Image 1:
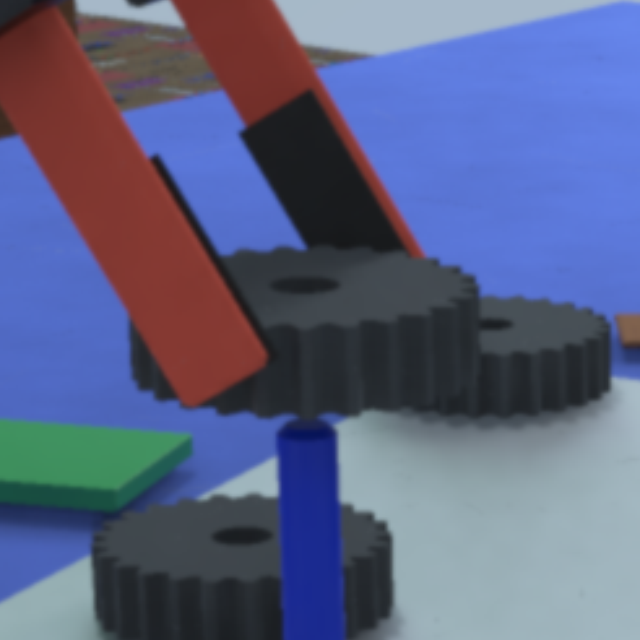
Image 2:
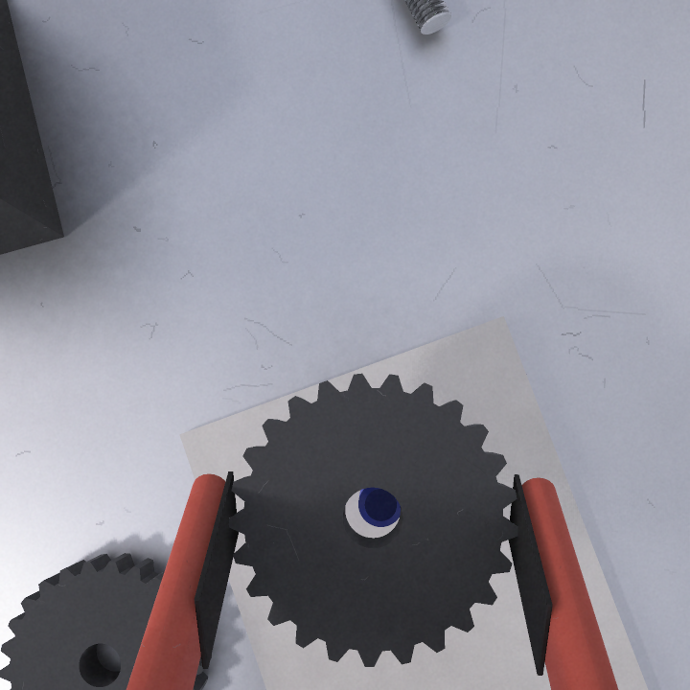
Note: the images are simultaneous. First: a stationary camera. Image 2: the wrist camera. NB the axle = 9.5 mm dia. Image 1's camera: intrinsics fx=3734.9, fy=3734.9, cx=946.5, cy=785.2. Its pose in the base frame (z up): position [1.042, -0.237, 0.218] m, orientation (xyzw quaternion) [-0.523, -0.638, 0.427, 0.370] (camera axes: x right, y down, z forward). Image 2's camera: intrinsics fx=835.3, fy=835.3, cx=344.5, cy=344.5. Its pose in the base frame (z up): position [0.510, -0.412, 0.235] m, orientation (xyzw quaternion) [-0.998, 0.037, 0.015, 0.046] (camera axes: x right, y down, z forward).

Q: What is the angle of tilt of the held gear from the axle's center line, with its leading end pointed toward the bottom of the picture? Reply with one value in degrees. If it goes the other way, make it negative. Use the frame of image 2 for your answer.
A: 0
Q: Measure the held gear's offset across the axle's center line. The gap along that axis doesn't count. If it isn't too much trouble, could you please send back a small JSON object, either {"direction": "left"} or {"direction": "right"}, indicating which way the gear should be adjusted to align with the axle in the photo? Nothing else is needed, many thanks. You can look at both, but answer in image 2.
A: {"direction": "right"}
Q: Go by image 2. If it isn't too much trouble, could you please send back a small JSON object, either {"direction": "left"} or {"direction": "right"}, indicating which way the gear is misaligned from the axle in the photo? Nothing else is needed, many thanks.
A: {"direction": "left"}
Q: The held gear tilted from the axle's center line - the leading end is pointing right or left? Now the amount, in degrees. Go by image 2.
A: 0°
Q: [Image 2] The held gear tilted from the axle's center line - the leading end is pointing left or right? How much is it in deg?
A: 0°
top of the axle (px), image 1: (306, 423)
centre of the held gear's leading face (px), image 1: (307, 373)
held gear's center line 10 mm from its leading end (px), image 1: (305, 309)
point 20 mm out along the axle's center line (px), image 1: (301, 296)
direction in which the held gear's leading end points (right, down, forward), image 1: [-0.03, 0.93, 0.36]
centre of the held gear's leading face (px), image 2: (372, 509)
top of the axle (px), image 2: (380, 504)
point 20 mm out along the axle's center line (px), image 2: (381, 515)
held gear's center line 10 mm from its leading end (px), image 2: (372, 515)
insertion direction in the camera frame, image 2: [0.03, 0.09, 1.00]
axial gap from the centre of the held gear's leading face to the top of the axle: 7.6 mm
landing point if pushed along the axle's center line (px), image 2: (372, 506)
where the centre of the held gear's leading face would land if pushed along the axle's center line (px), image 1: (309, 420)
